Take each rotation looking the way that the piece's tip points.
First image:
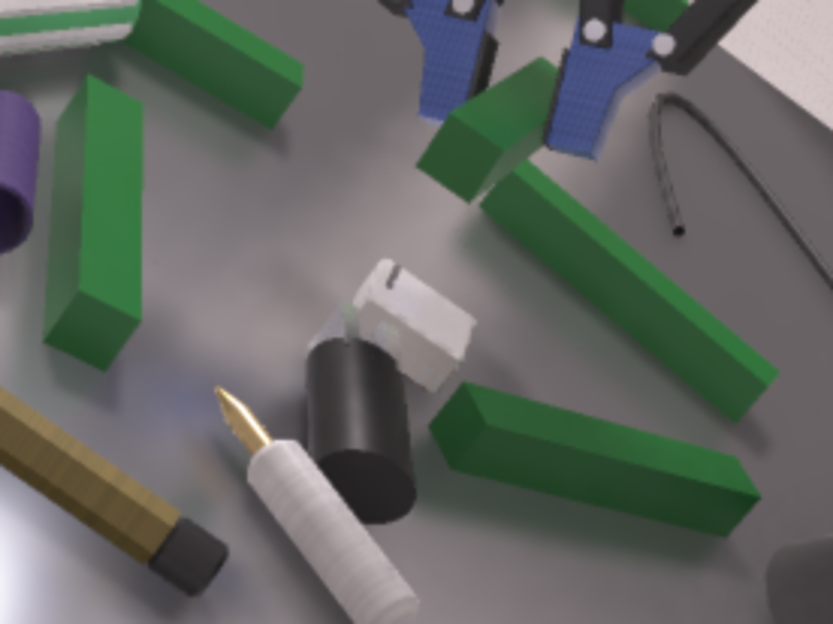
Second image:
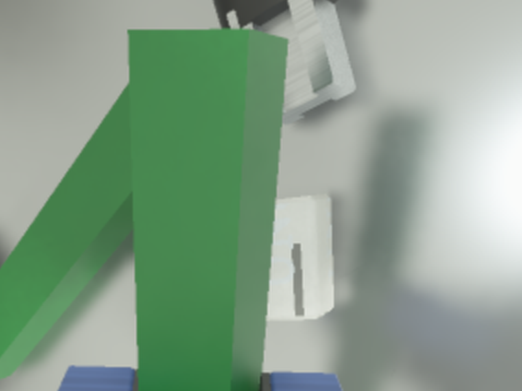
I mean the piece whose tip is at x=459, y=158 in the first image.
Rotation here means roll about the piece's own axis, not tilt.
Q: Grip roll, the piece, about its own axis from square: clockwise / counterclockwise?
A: Counterclockwise

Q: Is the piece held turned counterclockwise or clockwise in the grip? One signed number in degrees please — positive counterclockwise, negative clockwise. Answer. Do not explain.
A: 23

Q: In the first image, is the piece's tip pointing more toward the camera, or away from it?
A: Toward
